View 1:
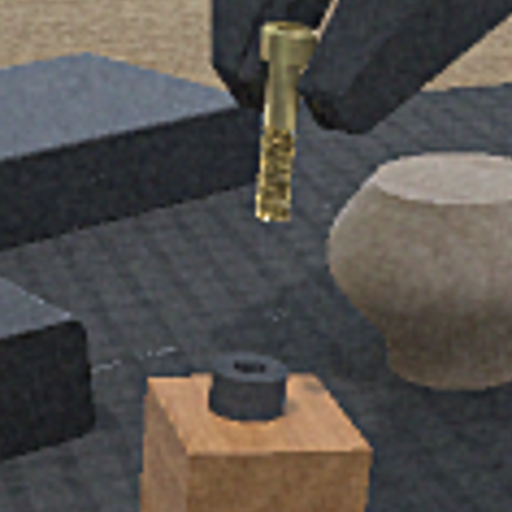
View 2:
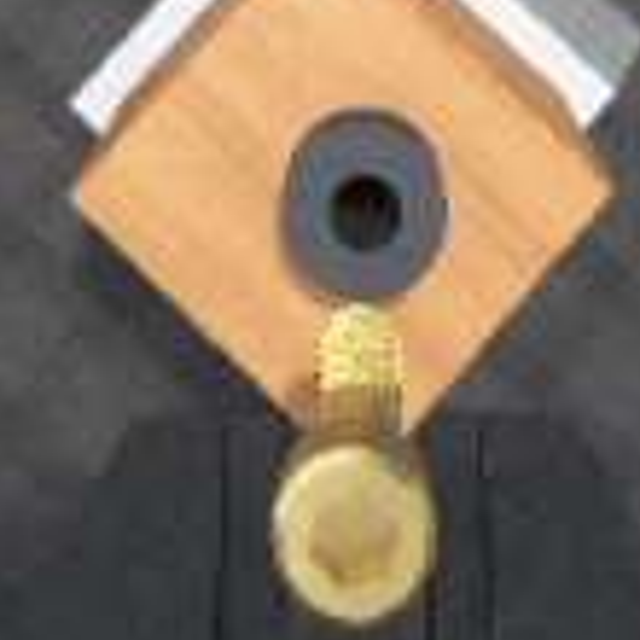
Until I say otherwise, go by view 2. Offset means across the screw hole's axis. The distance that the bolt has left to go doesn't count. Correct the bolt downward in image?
No
